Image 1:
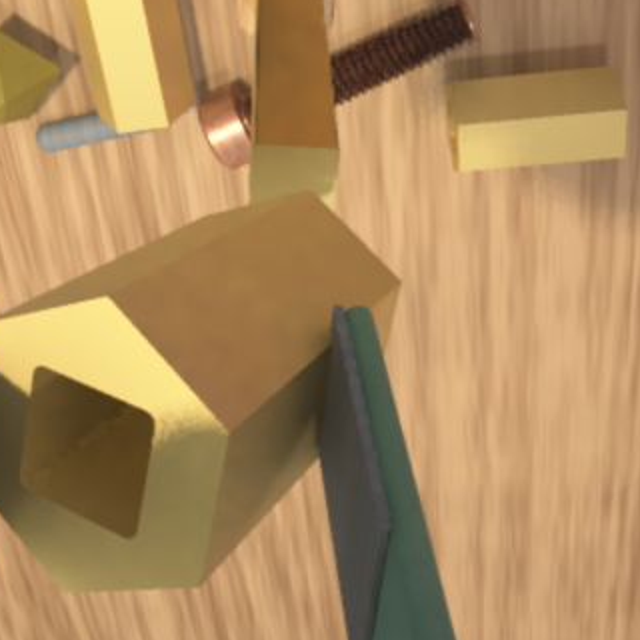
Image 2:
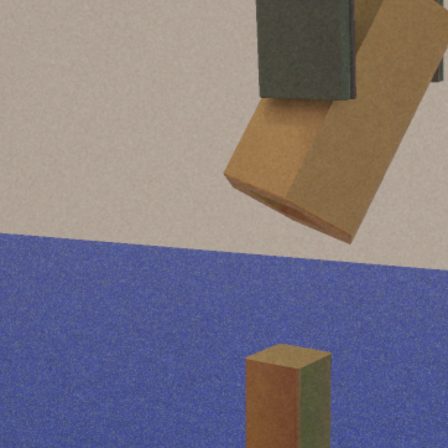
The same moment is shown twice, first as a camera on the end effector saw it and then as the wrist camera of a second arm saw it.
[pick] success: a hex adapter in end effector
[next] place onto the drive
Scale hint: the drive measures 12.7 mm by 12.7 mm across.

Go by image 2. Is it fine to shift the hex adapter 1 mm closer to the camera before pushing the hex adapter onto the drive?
No. Tilt the hex adapter's rear end 26° left and 14° closer to the camera, pivoting on its leading end. Roll it 4° counterclockwise, as seen from its rear end. Then make that move, and push it straight on.
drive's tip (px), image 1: [293, 184]
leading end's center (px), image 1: [288, 303]
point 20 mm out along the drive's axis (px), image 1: [295, 260]
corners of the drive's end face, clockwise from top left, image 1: [252, 144], [340, 149], [332, 223], [247, 218]
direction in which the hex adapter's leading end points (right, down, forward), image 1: [0.50, -0.19, 0.84]
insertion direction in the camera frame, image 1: [0.10, -0.50, 0.86]
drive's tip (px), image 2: [288, 355]
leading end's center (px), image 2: [288, 210]
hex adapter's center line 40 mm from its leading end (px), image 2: [378, 30]
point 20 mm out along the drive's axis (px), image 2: [289, 254]
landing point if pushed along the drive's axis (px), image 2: [288, 353]
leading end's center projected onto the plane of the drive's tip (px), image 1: [285, 189]

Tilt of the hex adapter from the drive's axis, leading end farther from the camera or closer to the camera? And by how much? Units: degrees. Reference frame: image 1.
farther, 18°

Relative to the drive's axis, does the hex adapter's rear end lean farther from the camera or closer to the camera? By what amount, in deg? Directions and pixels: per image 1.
closer, 18°
